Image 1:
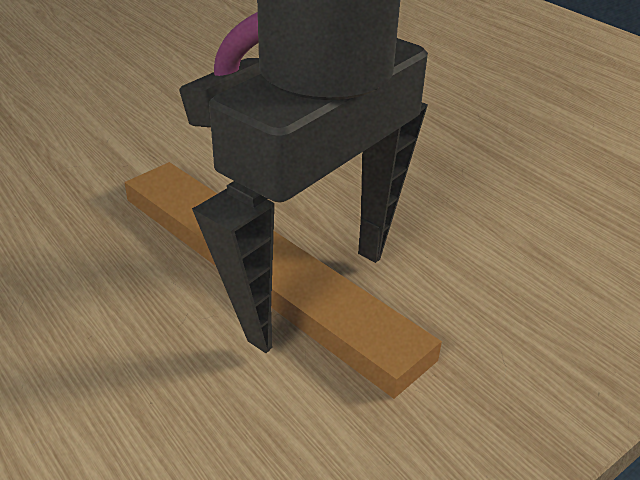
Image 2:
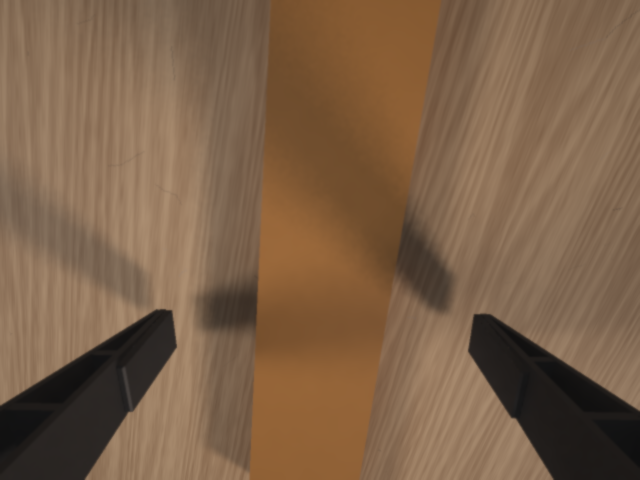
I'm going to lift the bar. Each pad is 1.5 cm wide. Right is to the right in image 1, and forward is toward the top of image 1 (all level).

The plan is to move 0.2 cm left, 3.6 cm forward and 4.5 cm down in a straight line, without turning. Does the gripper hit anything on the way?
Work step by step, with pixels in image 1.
Path of the gripper's tip: [318, 297] to [313, 309]
Height above the table: 0.9 cm to -3.6 cm
After 1.2 cm, a finger hits the table at [269, 351].
Answer: Yes.
